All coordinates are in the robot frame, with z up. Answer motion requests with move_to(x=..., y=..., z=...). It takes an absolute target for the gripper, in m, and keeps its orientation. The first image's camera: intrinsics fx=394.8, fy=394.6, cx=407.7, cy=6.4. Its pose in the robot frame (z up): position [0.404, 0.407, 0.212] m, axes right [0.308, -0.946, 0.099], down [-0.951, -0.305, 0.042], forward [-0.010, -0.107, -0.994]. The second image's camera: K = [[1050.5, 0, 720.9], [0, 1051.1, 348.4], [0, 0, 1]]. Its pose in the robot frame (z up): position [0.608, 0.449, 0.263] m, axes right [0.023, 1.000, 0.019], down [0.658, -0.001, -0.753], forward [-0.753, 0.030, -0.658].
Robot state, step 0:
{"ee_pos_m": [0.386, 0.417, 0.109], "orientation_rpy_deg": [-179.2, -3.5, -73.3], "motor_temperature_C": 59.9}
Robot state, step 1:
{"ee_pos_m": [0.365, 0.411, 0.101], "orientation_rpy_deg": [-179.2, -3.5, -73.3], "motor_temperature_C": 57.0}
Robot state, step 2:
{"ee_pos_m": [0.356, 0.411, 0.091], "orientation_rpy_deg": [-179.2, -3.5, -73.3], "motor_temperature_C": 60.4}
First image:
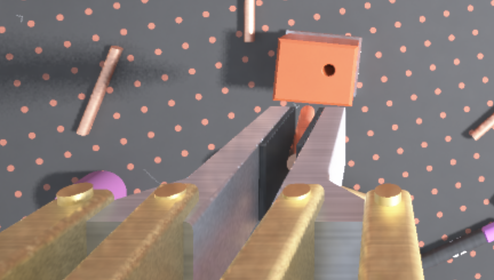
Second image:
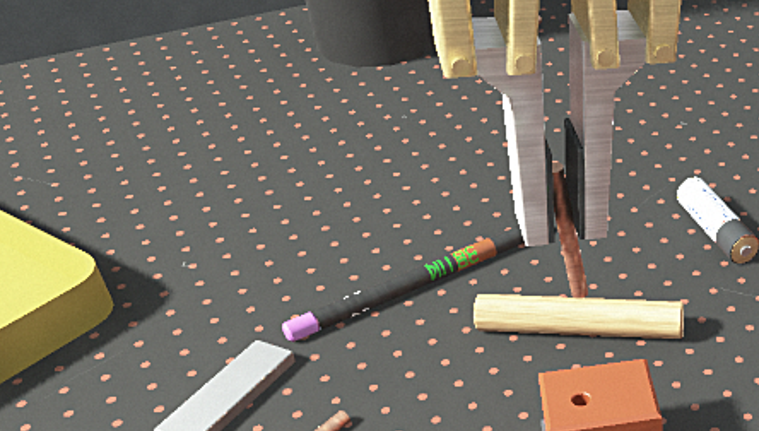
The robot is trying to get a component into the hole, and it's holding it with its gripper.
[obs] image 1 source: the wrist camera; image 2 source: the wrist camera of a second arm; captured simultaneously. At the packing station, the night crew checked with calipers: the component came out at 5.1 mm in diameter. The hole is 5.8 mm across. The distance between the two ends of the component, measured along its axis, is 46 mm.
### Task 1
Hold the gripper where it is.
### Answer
move_to(x=0.356, y=0.411, z=0.091)
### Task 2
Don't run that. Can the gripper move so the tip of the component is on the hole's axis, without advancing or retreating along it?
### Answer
move_to(x=0.365, y=0.410, z=0.091)
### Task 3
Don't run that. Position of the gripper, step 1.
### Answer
[0.365, 0.411, 0.101]
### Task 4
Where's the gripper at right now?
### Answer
[0.356, 0.411, 0.091]
